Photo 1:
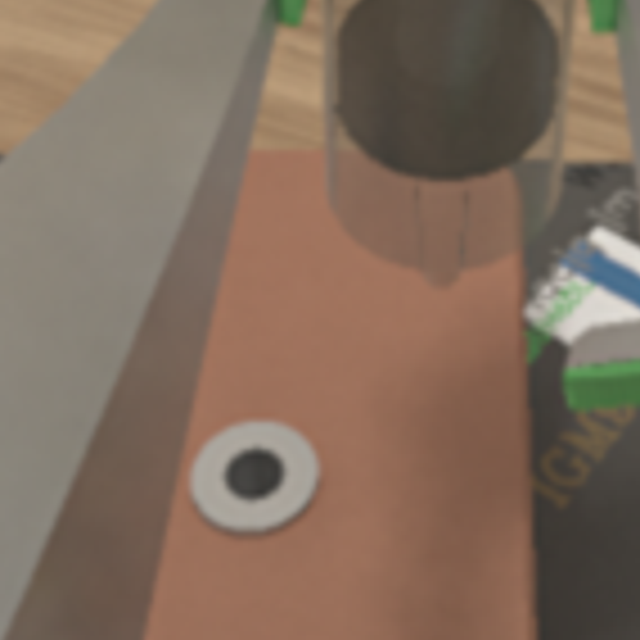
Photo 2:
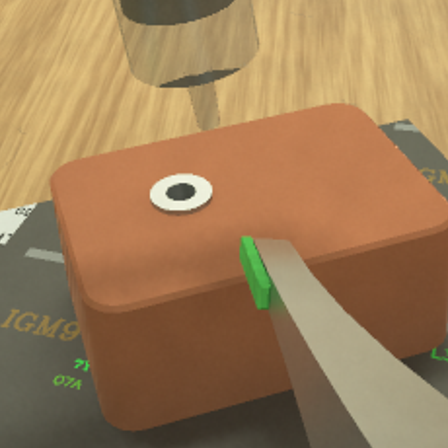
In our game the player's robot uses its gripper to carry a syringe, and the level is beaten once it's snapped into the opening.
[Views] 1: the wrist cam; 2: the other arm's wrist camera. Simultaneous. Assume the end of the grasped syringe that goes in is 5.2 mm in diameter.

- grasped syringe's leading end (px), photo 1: (440, 271)
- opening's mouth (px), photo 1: (254, 474)
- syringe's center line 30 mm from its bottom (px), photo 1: (447, 63)
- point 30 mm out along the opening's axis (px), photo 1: (249, 267)
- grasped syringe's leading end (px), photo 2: (209, 123)
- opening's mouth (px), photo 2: (181, 191)
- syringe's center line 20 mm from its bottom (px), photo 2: (188, 27)
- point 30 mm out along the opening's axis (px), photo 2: (168, 68)
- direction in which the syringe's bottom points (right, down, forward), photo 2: [0.20, 0.84, 0.50]
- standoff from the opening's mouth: 27.1 mm
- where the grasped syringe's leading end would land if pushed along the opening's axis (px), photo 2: (218, 241)
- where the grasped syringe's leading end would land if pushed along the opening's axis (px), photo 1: (433, 454)

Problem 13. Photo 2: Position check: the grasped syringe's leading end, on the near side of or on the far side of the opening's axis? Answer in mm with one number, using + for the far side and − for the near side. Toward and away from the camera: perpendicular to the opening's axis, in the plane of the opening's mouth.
-18.0

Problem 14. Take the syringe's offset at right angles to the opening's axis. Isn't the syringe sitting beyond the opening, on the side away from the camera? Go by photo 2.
No

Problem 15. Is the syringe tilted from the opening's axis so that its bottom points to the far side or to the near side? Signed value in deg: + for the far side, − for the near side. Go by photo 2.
1

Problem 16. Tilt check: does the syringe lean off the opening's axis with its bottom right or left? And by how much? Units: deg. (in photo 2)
right, 6°

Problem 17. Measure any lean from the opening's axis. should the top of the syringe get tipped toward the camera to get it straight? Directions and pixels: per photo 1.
no

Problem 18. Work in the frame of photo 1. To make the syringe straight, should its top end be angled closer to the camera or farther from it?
It should be angled farther from the camera.
